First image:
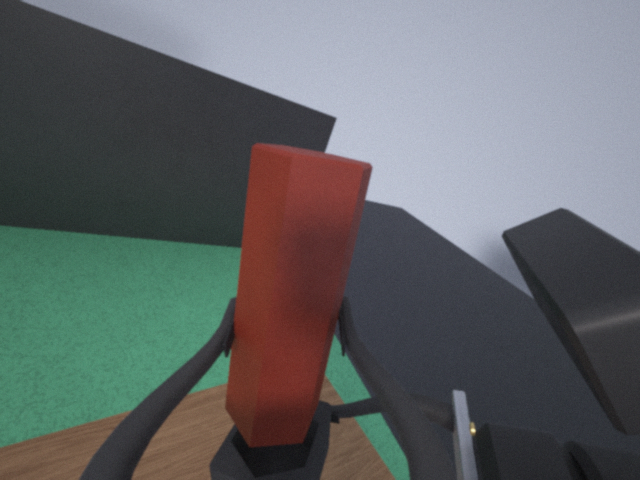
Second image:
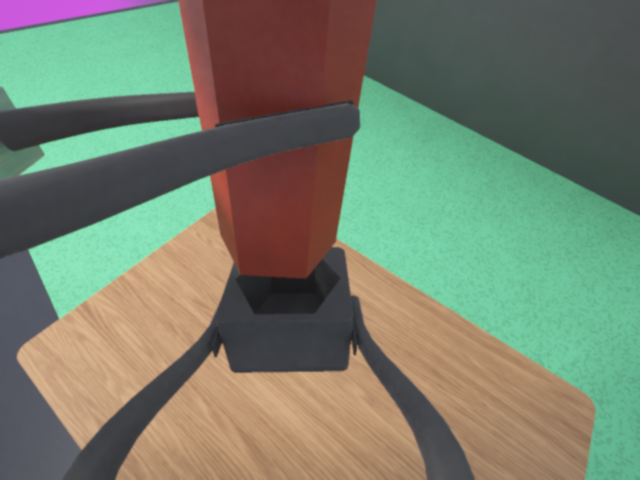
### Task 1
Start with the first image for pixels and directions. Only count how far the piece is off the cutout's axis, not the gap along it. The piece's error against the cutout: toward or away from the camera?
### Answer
Toward

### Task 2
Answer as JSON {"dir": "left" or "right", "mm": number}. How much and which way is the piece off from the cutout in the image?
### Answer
{"dir": "left", "mm": 1}

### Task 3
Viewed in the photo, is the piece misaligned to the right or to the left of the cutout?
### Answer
Left

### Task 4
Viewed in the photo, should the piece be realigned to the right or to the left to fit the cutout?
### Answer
Right

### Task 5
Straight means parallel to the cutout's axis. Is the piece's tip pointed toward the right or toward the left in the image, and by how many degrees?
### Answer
Toward the left, 9°

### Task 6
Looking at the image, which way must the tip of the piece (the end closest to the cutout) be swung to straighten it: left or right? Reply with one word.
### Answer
right

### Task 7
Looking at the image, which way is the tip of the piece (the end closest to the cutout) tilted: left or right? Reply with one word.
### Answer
left
